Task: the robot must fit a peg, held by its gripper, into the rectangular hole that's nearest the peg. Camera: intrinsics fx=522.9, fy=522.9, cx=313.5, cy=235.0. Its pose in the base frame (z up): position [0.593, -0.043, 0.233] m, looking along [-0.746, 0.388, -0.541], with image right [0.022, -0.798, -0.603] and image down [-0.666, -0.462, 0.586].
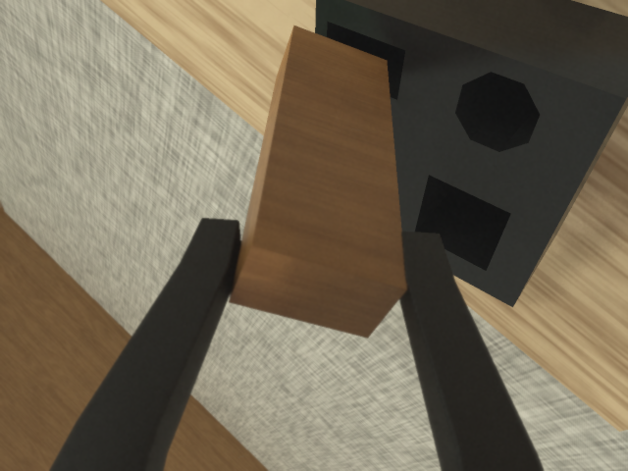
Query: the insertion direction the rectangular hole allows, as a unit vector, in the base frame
[0.00, 0.00, -1.00]

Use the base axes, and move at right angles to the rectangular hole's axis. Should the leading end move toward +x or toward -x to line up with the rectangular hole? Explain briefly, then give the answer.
Move toward the bottom of the picture ≈ 4.8 mm, along [-0.68, -0.73, 0.00]
Move away from the viewer ≈ 4.8 mm, along [-0.73, 0.68, 0.00]
x: 4.8 × -0.68 + 4.8 × -0.73 = -6.8 mm
Final answer: -x

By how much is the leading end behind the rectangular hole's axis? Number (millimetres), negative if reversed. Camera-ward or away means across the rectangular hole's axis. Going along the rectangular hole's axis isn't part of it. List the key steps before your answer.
Leading end at [330, 68], rectangular hole at [362, 60]
Gap along the axis ≈ 22.9 mm
Pushed straight in, it lands at [363, 45]
Its miss has a component of 9.0 px toward the viewer
Scale that way ≈ 1.89 px/mm
Offset = 9.0 / 1.89 = 4.8 mm
Final answer: -4.8

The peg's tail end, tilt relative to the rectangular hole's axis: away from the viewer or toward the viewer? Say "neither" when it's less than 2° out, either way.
Toward

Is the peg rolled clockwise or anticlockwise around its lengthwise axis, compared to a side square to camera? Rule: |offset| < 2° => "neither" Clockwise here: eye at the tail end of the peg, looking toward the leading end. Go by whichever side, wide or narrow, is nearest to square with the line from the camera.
Clockwise

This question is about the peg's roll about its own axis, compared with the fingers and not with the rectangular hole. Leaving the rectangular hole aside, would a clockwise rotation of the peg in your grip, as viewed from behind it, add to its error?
Yes

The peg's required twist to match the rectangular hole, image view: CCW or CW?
CCW

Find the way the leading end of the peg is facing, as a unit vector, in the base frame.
[-0.05, 0.56, -0.83]

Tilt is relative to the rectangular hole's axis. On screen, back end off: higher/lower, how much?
Lower, 22°

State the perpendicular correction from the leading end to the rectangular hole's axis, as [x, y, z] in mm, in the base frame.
[-6.8, -0.3, 0.0]
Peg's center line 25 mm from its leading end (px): [328, 103]
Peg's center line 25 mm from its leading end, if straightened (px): [289, 97]
